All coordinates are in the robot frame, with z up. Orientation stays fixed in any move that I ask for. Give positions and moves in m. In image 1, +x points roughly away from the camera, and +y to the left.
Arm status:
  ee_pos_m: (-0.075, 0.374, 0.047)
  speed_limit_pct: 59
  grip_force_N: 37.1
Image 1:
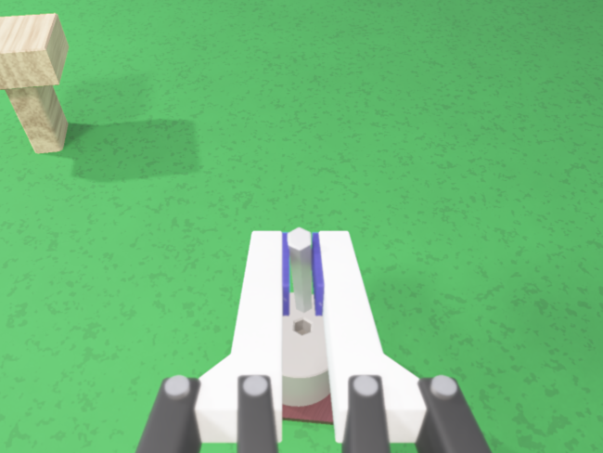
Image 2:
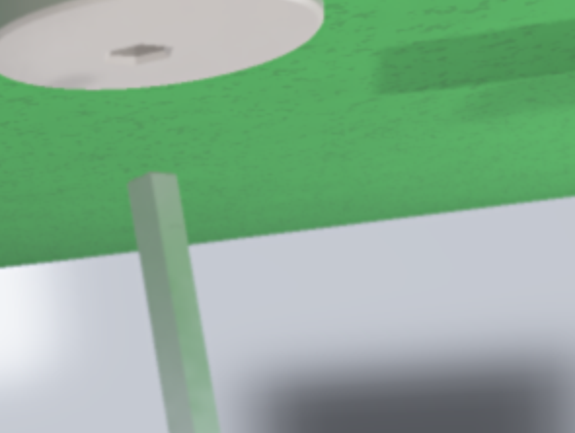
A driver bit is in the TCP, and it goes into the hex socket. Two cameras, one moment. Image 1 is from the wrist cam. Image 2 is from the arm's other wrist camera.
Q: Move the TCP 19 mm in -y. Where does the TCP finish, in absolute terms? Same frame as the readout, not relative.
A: (-0.075, 0.355, 0.047)
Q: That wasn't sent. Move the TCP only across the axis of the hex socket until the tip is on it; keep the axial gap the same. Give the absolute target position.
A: (-0.075, 0.374, 0.047)
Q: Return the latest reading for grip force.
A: 37.1 N
